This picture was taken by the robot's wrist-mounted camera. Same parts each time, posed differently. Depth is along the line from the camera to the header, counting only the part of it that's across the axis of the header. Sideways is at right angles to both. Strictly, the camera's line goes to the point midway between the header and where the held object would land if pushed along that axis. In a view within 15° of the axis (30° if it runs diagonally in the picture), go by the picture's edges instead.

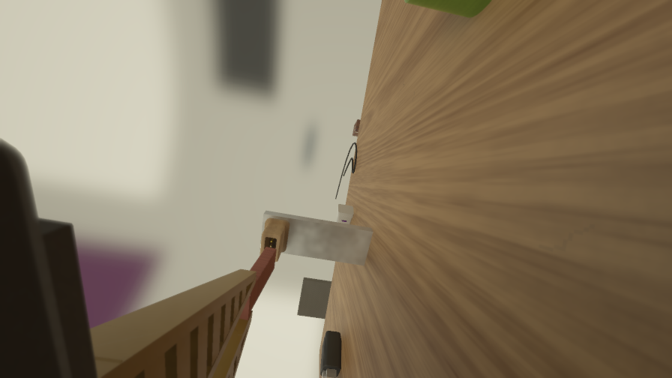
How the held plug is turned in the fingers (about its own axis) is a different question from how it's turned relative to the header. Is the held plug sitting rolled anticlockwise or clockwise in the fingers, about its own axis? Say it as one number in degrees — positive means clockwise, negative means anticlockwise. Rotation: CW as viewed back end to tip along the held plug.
0
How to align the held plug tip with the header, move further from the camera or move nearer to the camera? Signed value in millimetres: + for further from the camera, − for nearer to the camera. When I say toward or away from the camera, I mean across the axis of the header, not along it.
3.1
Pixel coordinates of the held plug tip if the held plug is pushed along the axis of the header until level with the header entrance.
(276, 245)

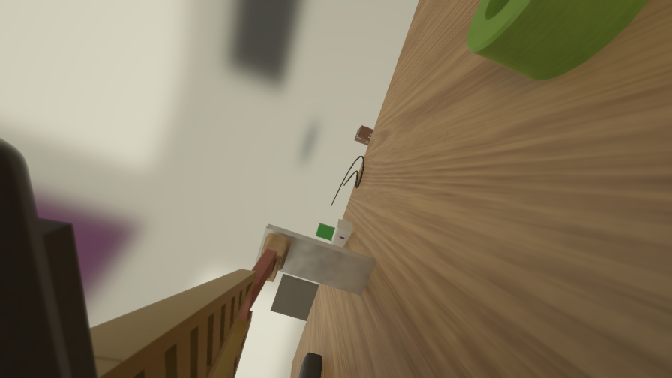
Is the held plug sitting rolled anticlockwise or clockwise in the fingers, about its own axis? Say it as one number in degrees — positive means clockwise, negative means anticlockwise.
7
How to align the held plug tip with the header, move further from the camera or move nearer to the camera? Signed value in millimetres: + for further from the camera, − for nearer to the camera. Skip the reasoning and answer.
6.2
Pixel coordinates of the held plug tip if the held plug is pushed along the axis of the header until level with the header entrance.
(270, 256)

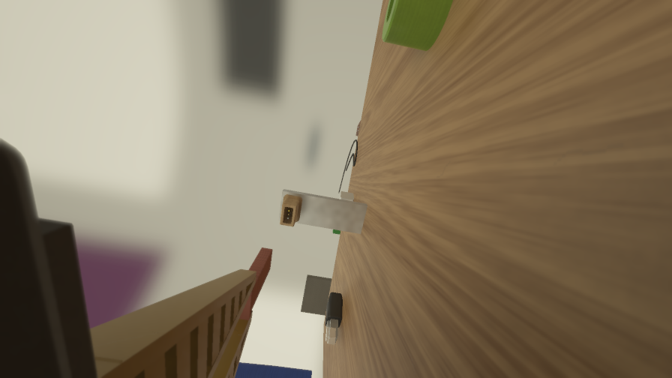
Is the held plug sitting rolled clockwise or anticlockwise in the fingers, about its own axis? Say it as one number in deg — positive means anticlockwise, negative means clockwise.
0
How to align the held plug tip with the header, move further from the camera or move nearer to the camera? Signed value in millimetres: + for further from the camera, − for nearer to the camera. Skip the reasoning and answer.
0.0
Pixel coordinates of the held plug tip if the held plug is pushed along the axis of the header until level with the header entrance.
(288, 215)

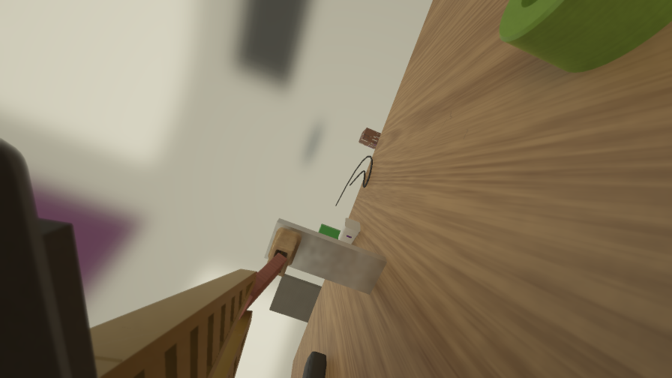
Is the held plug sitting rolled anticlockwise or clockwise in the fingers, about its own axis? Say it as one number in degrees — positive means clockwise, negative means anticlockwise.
20
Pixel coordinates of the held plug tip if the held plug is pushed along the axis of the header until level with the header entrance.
(279, 261)

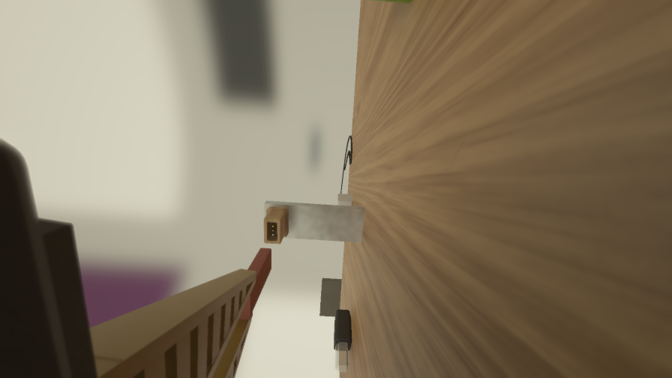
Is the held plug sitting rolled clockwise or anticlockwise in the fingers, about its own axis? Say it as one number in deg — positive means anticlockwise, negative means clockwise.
6
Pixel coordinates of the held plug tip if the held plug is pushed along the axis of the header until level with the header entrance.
(279, 232)

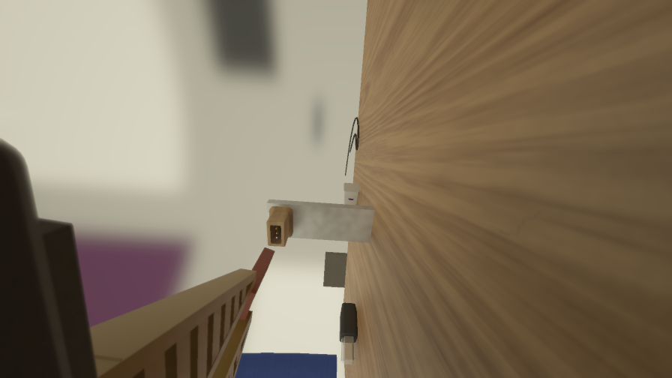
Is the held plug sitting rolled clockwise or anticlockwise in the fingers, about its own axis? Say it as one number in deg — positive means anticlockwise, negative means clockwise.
-13
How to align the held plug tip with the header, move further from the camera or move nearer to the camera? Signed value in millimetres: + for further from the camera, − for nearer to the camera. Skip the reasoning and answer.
-0.1
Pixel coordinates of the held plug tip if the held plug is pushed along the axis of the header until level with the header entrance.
(276, 235)

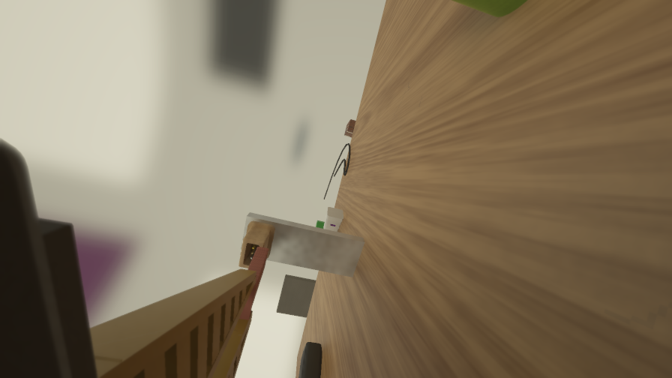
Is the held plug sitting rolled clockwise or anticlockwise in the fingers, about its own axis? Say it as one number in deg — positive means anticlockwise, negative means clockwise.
-5
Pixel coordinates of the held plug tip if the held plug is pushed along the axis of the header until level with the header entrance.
(261, 257)

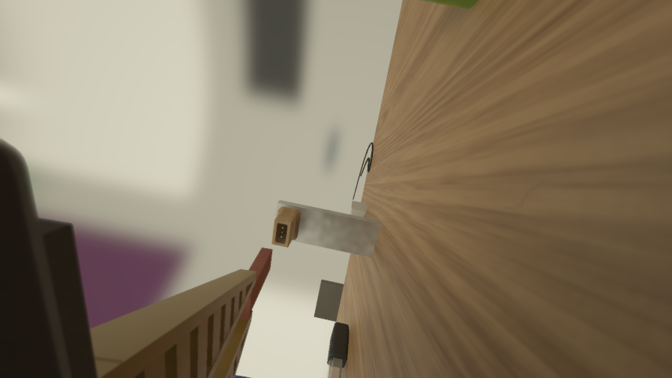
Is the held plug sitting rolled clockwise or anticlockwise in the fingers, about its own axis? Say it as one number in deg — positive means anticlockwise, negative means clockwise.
0
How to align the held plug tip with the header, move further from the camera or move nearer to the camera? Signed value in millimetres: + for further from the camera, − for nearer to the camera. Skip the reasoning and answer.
-2.5
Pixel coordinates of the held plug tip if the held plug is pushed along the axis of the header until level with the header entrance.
(280, 237)
